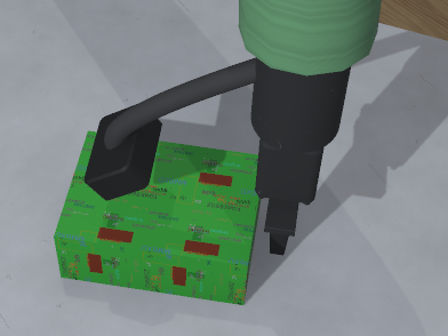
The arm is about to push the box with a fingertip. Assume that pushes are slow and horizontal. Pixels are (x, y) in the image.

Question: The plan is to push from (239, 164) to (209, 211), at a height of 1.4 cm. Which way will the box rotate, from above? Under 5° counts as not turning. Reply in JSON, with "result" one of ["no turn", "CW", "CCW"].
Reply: {"result": "CW"}
